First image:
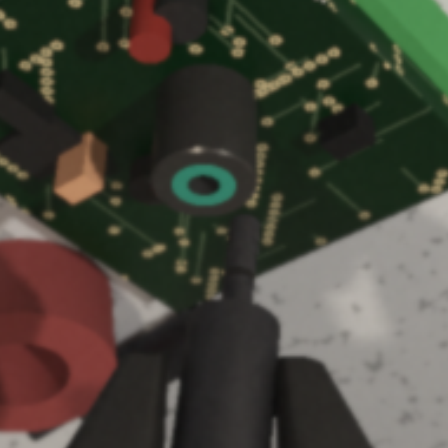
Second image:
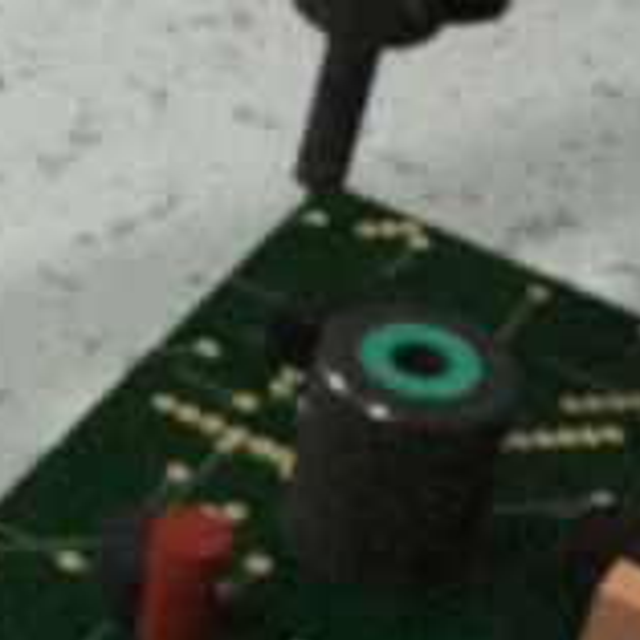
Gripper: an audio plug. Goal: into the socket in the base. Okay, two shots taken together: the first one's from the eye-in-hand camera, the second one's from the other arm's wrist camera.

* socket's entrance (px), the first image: (203, 185)
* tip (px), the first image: (245, 220)
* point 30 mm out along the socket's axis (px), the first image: (197, 402)
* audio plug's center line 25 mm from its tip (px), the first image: (223, 420)
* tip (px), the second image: (318, 184)
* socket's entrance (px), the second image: (420, 360)
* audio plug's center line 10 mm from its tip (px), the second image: (352, 54)
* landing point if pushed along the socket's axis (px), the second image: (287, 327)
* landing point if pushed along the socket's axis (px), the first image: (245, 146)
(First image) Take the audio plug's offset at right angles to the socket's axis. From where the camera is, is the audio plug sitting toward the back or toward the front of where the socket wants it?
front
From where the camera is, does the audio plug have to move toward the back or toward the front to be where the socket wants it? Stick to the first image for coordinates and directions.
back
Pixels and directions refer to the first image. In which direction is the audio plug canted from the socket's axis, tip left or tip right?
right
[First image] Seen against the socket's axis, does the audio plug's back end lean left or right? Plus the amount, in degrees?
left, 5°
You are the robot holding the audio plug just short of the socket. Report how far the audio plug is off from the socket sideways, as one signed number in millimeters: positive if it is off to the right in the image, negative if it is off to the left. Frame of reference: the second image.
-9.2 mm
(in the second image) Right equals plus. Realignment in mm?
9.2 mm
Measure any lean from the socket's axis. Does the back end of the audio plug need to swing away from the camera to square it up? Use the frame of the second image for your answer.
Yes
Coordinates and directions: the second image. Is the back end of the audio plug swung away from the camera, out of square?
No
